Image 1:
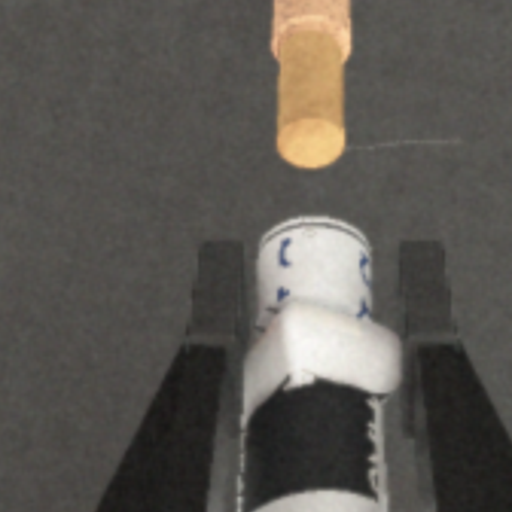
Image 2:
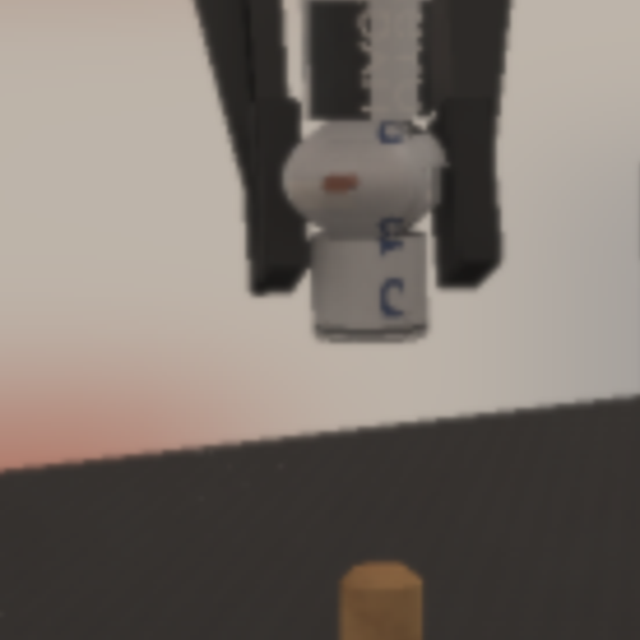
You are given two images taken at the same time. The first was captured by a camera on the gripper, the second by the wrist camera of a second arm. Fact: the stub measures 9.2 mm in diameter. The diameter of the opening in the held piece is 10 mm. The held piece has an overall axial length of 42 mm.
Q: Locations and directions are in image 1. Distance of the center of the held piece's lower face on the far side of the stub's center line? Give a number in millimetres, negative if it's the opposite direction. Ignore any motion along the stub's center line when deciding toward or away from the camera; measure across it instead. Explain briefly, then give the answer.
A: Image 1: leading end at [314, 252], stub at [310, 151]
Image 2: leading end at [370, 336], stub at [380, 567]
Let g be the gap along the axis, d the offset away from image 1's camera, and s the offset to the right in image 1
s ≈ 0.6 mm
In image 1 it looks 12.2 mm out along the axis: 0.68 g + 0.73 d = 12.2
In image 2 it looks 26.6 mm out along the axis: 0.98 g - 0.18 d + 0.03 s = 26.6
Solving: g = 25.8 mm, d = -7.3 mm
=> -7.3
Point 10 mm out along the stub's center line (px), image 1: [309, 202]
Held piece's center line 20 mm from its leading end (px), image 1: [313, 388]
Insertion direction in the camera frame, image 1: [0.00, -0.58, 0.81]
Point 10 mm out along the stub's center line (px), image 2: [379, 480]
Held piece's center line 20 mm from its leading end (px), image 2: [368, 163]
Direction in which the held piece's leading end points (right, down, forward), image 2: [0.01, 0.99, 0.11]
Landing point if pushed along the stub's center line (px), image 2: [373, 556]
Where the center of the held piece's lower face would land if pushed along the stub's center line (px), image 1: [315, 111]
